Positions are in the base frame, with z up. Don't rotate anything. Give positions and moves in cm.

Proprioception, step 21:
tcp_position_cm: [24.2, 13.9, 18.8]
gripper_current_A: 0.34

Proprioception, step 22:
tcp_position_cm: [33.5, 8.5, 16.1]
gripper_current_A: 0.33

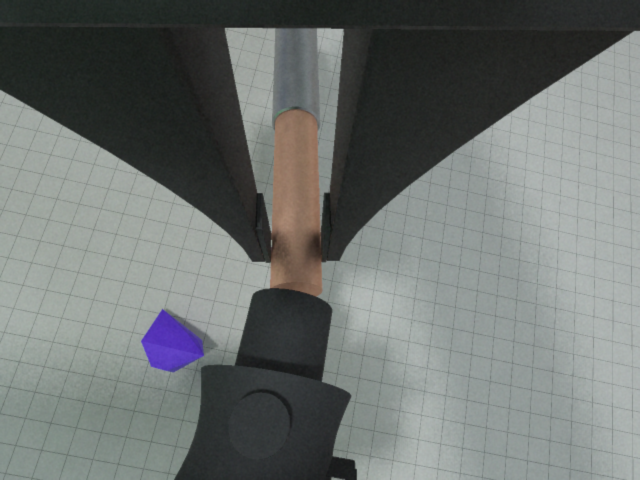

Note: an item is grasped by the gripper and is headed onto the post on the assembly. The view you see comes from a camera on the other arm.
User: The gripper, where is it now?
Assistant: [33.5, 8.5, 16.1]
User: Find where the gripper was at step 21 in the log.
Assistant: [24.2, 13.9, 18.8]
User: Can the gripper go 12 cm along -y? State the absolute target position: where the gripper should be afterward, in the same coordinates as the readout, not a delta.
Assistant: [33.5, -3.5, 16.1]
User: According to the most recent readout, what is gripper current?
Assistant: 0.33 A
